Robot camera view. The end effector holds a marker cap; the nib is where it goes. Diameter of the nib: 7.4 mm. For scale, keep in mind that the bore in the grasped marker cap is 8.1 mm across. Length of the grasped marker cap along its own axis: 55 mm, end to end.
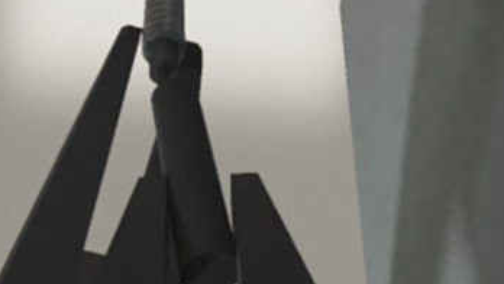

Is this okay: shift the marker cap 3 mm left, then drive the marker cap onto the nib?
Not yet. Swing the marker cap's back end 7° left and 3° to the near side, pivoting on its leading end. Then make that move, and slide it straight on.
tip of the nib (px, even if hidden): [162, 89]
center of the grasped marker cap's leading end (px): [174, 97]
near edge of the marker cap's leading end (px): [175, 77]
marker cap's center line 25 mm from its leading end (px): [189, 168]
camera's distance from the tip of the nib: 19.9 cm
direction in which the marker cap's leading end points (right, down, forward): [-0.15, -0.59, 0.80]
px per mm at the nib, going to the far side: 3.9
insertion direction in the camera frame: [-0.03, -0.54, 0.84]
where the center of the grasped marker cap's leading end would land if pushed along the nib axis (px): [174, 90]
